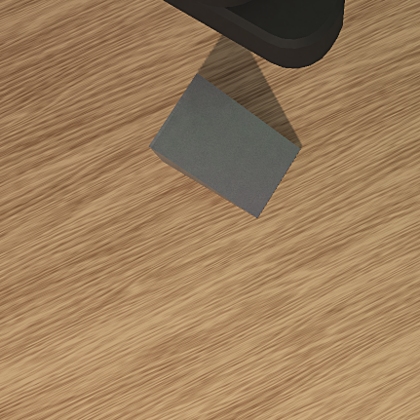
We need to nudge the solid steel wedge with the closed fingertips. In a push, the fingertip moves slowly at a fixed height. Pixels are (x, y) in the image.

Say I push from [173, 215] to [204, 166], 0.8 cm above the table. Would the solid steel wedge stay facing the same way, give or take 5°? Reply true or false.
true
